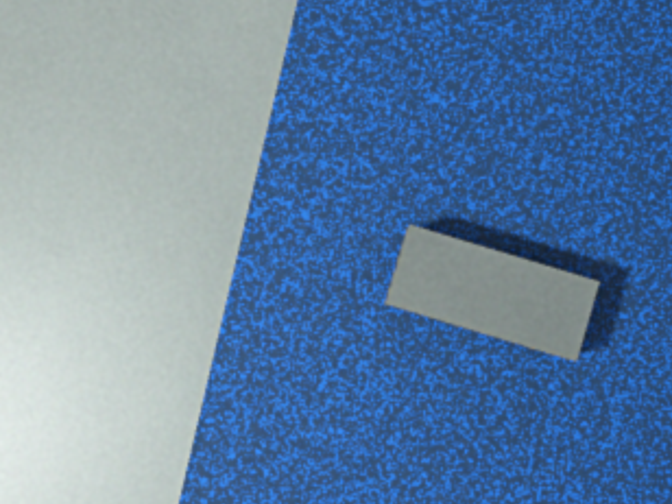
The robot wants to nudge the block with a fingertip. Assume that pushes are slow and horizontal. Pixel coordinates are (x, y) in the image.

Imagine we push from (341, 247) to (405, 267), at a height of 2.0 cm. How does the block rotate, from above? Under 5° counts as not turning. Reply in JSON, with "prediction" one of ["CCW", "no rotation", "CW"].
{"prediction": "no rotation"}
